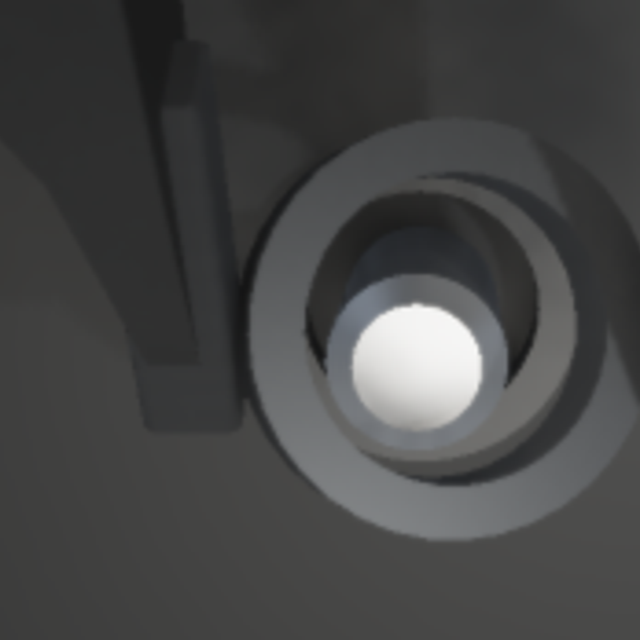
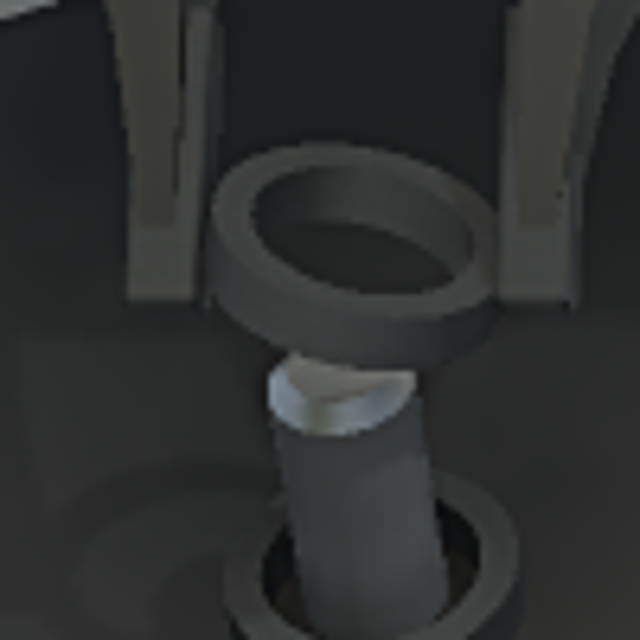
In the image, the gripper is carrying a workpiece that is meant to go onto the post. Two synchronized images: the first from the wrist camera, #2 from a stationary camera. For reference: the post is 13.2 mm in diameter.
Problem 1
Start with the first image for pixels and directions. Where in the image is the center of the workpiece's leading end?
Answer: [434, 327]

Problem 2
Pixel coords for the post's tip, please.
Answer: [416, 368]

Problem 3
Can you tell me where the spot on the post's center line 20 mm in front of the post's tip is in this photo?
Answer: [410, 440]

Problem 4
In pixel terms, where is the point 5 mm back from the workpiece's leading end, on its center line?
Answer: [455, 329]

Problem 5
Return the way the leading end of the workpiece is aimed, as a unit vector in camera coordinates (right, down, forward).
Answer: [-0.28, -0.02, 0.96]

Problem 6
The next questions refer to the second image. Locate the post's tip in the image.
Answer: [338, 367]

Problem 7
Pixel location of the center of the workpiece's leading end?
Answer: [351, 284]

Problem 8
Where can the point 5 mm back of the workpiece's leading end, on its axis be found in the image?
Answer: [361, 238]

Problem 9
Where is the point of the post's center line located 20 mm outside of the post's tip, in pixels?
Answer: [309, 197]

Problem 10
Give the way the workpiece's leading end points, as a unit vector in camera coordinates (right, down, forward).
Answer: [-0.20, 0.87, 0.46]

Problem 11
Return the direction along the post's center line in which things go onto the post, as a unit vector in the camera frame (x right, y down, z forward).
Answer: [0.10, 0.81, 0.58]

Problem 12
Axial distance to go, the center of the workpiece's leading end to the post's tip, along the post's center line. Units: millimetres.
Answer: 6 mm

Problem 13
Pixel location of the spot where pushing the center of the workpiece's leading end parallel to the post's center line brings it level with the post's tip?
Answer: [359, 336]

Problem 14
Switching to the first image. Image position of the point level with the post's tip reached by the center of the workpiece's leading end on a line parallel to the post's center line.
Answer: [435, 311]

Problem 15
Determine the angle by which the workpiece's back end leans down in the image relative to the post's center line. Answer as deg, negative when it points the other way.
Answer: -9

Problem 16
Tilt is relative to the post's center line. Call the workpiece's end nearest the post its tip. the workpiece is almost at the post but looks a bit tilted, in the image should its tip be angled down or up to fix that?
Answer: its tip should be angled up.

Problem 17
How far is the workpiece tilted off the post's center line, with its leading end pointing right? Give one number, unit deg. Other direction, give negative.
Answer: -16

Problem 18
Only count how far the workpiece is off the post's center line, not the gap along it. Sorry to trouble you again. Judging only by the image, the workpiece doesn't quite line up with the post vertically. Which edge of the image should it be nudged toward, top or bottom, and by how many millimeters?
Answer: Bottom, 4 mm

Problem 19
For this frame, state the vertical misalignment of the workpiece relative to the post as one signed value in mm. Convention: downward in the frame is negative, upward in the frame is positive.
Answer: +4 mm

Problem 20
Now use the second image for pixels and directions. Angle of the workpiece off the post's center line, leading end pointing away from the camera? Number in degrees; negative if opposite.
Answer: -5

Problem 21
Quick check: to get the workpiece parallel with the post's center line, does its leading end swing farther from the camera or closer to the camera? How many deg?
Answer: farther, 5°
